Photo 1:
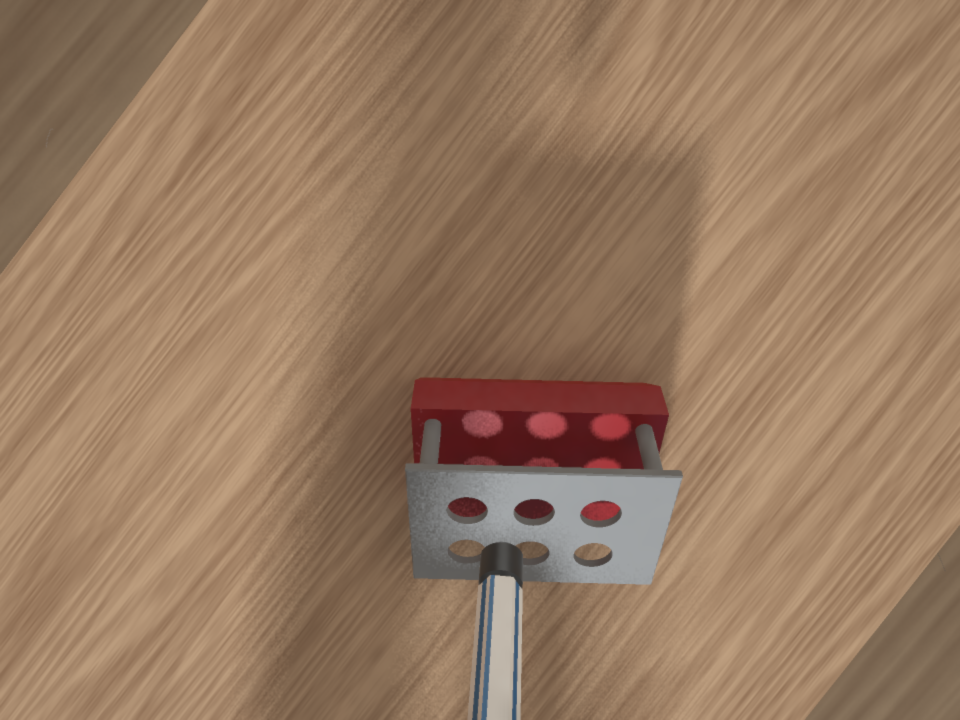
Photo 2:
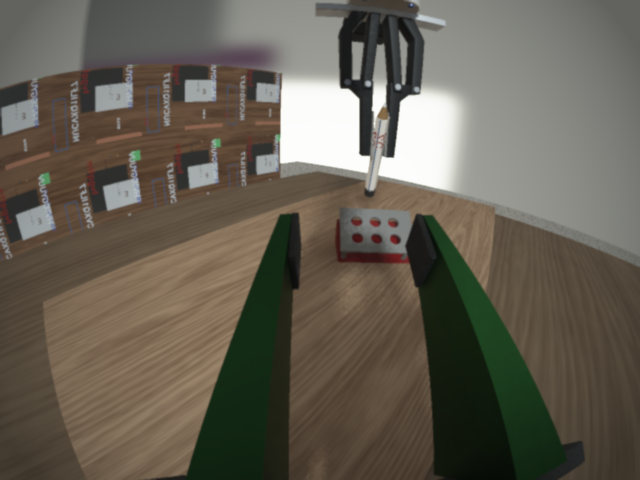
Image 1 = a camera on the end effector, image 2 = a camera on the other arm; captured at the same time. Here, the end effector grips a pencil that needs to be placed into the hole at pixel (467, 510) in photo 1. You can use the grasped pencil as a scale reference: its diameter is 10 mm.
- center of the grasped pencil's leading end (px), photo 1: x=502, y=552
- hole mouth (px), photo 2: x=356, y=221
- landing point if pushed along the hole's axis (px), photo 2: x=364, y=209
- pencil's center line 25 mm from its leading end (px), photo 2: x=372, y=175
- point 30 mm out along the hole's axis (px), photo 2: x=361, y=202
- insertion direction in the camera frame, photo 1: [0.02, -0.61, 0.79]
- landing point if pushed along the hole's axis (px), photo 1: x=501, y=474
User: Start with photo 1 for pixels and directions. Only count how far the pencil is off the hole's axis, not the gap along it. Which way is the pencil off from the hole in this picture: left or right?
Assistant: right
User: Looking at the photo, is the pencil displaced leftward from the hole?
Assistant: No
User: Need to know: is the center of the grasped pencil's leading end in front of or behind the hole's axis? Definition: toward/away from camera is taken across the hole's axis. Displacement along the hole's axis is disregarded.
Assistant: in front
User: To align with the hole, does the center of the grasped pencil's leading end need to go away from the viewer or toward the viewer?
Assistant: away
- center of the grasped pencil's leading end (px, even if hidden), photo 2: x=369, y=194
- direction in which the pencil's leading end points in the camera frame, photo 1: [0.07, -0.57, 0.82]
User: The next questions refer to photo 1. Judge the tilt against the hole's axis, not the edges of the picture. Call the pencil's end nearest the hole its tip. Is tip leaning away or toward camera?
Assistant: away
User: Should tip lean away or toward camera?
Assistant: toward
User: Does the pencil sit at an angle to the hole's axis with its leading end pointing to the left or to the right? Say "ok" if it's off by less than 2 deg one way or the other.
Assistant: right
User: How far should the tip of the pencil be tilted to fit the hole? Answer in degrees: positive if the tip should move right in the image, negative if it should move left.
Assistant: -3°
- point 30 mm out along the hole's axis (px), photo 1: x=462, y=608
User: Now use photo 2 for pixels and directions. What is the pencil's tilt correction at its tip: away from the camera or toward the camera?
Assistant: The tip needs 2° away from the camera.
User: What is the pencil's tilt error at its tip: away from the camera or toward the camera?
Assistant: The tip is off by 2° toward the camera.
